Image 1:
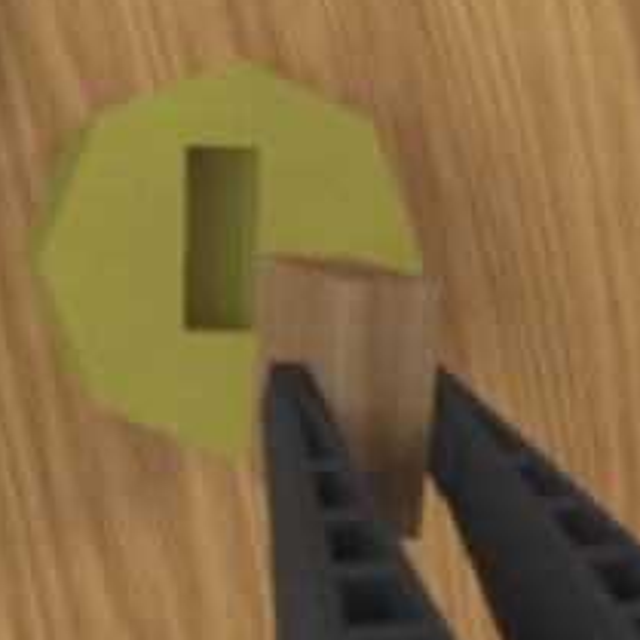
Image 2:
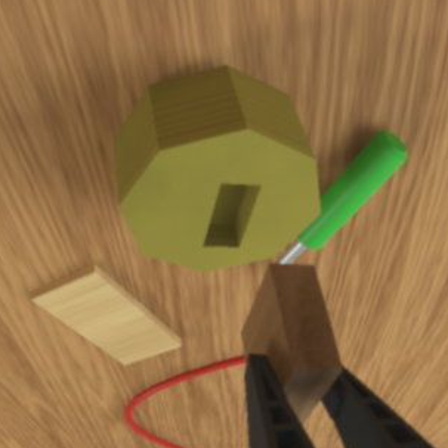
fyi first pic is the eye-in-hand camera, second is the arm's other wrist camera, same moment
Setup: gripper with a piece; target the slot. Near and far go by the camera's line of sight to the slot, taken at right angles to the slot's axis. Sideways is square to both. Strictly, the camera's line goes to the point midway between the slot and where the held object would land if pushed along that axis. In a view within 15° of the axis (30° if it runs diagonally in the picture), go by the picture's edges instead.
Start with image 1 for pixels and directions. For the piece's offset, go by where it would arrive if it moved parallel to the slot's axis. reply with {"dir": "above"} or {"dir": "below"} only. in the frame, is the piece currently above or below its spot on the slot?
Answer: {"dir": "below"}
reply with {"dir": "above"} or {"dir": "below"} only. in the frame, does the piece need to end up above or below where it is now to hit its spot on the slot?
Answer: {"dir": "above"}
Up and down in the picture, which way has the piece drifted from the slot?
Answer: Down
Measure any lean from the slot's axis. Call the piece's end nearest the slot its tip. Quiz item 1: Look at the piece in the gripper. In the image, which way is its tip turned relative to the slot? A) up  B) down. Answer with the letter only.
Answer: A
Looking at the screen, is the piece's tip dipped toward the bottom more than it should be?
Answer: No
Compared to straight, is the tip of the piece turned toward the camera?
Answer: Yes
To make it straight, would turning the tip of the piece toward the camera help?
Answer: No
